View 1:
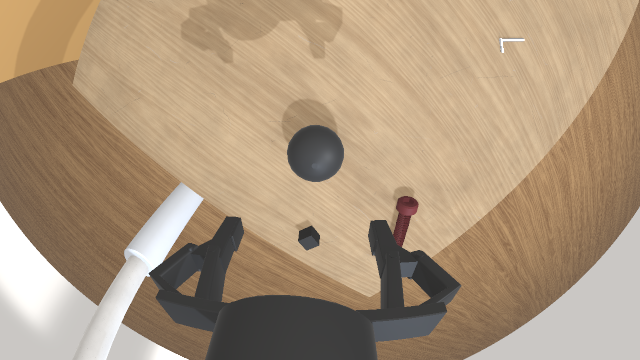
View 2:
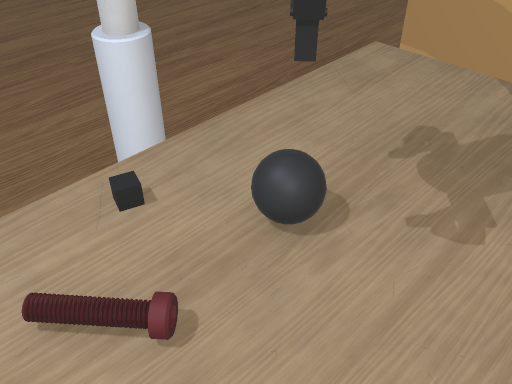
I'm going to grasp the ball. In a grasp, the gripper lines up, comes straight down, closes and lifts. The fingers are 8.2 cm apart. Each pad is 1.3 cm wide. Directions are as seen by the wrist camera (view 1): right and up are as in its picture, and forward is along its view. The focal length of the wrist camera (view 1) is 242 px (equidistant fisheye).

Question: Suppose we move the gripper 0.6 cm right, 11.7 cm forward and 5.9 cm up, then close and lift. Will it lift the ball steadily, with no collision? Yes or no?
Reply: Yes

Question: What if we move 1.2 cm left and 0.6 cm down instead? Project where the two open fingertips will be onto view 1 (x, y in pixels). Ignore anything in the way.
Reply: (226, 232) and (350, 236)

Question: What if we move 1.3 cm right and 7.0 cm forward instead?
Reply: (279, 211) and (367, 213)

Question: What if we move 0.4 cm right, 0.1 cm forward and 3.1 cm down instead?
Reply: (251, 269) and (373, 272)

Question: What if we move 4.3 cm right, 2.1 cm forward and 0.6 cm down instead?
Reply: (310, 228) and (418, 227)
